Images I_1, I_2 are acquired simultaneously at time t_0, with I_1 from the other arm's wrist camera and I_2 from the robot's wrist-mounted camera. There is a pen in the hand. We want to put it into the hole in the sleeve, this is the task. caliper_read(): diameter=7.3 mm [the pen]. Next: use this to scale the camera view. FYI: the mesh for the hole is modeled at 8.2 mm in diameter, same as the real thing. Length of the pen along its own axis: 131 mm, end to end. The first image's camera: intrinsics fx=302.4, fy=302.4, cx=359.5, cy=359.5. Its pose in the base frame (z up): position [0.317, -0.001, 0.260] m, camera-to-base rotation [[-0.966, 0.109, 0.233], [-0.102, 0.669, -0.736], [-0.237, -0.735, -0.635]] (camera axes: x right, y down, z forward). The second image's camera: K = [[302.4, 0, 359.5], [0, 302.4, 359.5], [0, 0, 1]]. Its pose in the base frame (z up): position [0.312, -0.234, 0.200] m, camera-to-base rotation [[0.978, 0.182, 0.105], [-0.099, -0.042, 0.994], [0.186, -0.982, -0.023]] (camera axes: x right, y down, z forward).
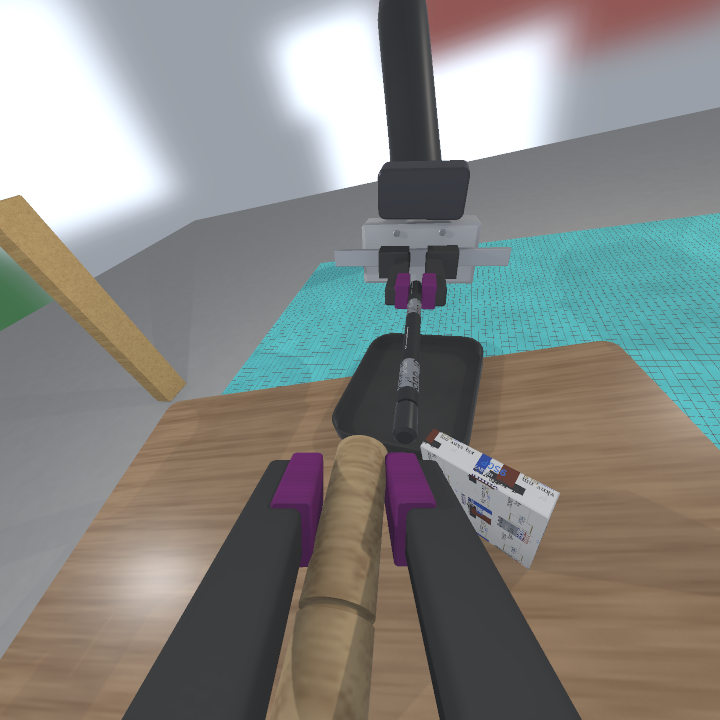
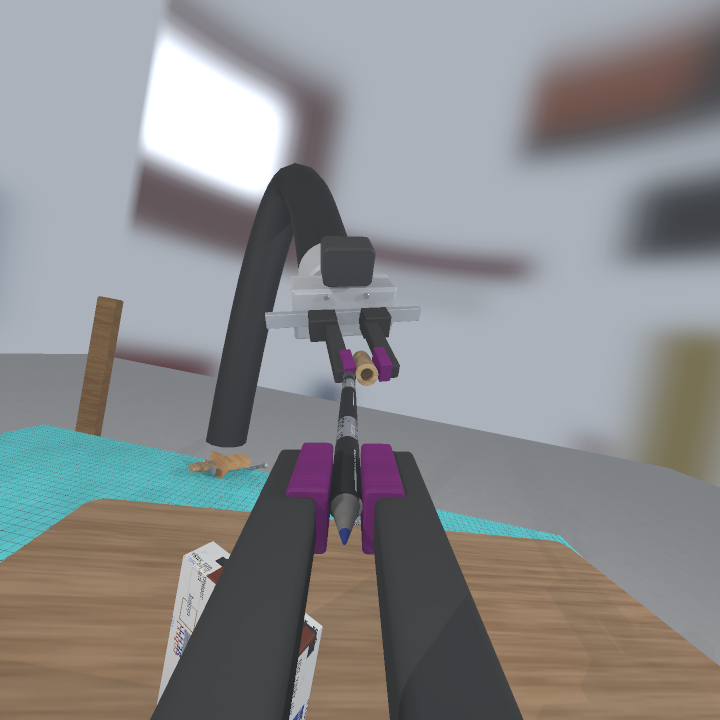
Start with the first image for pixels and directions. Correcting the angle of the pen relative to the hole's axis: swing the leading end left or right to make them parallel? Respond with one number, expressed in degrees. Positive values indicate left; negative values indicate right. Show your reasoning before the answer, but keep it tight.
Leading end at x=404, y=438
50 mm back along its center line: x=411, y=347
If it were straight, that would be at x=406, y=348
The difference has a component of 4.8 px right
At about 2.38 px/mm, that's 4.8 / 2.38 = 2.0 mm
Its back end leans asin(2.0 / 50) = 2° that way, so its leading end points left
So: -2
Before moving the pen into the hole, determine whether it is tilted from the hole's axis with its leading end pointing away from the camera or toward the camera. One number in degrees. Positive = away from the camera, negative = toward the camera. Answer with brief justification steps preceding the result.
Leading end at x=404, y=438
50 mm back along its center line: x=411, y=347
If it were straight, that would be at x=406, y=348
The difference has a component of 1.8 px toward the camera
At about 2.02 px/mm, that's 1.8 / 2.02 = 0.9 mm
Its back end leans asin(0.9 / 50) = 1° that way, so its leading end points away from the camera
So: +1
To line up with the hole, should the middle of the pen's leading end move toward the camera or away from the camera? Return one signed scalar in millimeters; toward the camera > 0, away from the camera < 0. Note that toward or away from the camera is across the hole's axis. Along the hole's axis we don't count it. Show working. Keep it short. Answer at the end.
The first image: leading end at x=404, y=438, hole at x=362, y=451
The second image: leading end at x=349, y=376, hole at x=367, y=375
Let g be the gap along the axis, d the offset away from the first image's camera, and s the offset to the right in the first image
s ≈ 11.5 mm
In the first image it looks 5.8 mm out along the axis: 0.78 g - 0.63 d + 0.05 s = 5.8
In the second image it looks -3.1 mm out along the axis: 0.25 g + 0.92 d - 0.31 s = -3.1
Solving: g = 5.8 mm, d = -1.1 mm
So: -1.1
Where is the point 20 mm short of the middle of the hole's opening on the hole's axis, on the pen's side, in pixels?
x=370, y=403
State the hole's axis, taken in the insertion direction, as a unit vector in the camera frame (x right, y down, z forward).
[-0.14, 0.55, -0.82]
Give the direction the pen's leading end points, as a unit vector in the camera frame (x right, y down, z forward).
[-0.18, 0.56, -0.81]
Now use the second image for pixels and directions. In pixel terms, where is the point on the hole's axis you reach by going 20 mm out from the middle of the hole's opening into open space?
x=370, y=383
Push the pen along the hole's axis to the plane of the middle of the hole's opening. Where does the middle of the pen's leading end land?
x=348, y=374
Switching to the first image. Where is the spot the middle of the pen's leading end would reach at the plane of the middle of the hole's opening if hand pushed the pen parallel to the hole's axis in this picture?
x=404, y=454
